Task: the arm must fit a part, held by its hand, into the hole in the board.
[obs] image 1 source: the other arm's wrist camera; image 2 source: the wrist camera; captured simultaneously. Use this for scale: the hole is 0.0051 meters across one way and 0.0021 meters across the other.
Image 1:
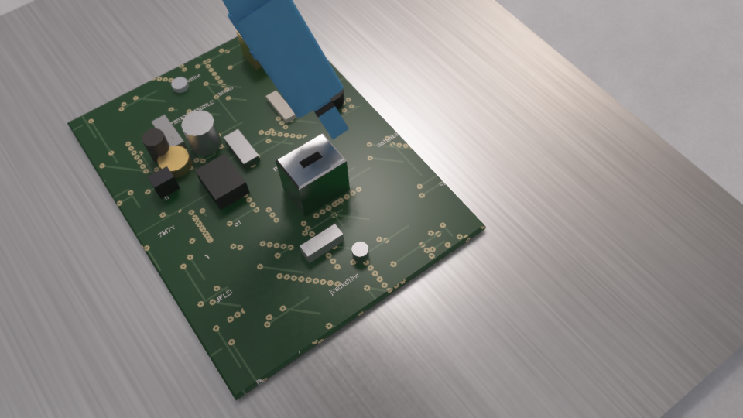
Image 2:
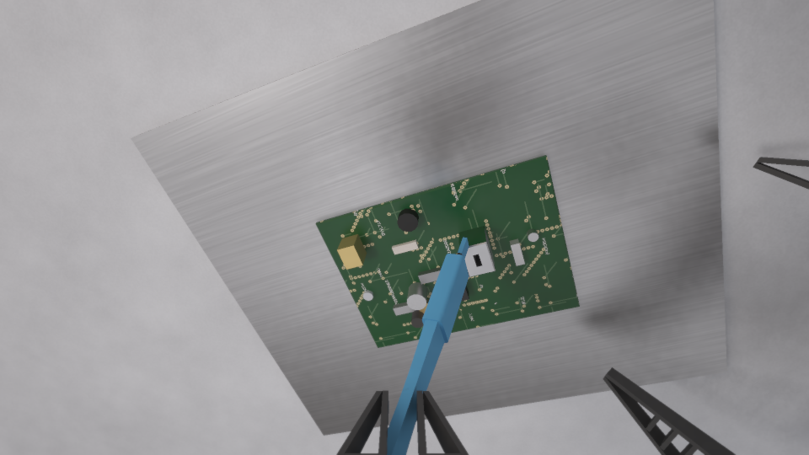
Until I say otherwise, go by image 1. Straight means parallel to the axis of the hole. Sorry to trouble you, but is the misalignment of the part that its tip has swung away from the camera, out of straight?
No
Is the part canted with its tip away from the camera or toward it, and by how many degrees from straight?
Tip toward the camera, 13°
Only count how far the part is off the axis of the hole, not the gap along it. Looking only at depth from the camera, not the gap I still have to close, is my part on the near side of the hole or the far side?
It's on the far side.
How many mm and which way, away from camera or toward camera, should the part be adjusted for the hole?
5.6 mm toward the camera.
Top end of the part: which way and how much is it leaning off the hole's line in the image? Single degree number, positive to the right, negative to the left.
-20°
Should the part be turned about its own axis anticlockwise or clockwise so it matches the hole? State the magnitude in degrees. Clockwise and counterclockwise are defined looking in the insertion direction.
9 degrees anticlockwise
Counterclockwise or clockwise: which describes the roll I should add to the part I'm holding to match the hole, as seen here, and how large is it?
Counterclockwise, 9°.
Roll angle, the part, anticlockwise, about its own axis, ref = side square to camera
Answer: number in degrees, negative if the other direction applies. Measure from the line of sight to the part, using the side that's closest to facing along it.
2
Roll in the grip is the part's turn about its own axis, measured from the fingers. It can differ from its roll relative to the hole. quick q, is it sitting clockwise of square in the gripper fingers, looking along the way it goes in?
no
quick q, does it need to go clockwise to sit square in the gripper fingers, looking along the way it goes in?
yes
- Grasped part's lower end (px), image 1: [339, 132]
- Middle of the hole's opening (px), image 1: [310, 159]
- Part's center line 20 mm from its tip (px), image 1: [297, 67]
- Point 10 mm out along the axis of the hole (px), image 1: [305, 132]
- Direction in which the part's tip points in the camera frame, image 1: [0.40, 0.60, 0.69]
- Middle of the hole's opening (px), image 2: [477, 260]
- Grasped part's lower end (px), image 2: [466, 241]
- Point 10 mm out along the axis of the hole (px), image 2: [479, 276]
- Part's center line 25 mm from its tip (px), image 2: [446, 299]
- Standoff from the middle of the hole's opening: 0.9 mm
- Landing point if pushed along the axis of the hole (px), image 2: [466, 240]
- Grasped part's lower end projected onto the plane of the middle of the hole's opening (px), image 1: [340, 135]
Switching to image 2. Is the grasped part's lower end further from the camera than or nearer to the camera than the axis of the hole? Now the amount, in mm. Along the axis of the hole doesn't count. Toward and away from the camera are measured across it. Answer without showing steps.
8.6 mm nearer
